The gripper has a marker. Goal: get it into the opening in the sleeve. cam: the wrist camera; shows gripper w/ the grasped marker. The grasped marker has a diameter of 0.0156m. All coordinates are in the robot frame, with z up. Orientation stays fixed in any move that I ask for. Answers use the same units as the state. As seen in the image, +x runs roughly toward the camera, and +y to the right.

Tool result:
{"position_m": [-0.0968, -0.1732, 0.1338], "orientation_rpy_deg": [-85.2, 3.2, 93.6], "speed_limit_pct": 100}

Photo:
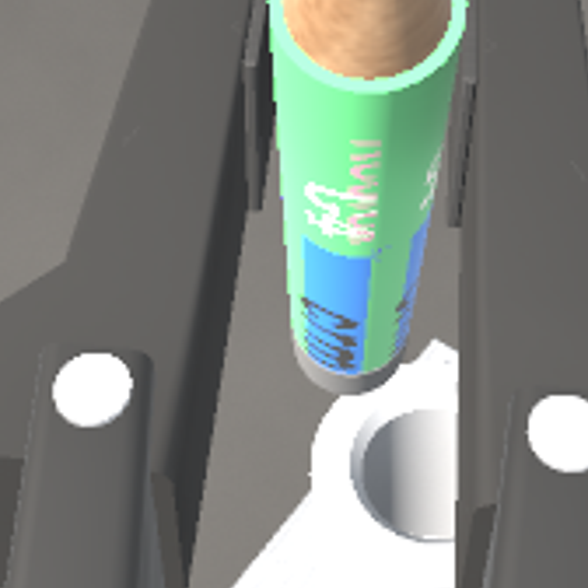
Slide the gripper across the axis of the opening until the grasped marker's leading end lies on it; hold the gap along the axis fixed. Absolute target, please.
[-0.0853, -0.1606, 0.1338]

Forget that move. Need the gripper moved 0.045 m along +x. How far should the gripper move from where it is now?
[0.0450, 0.0000, 0.0000]
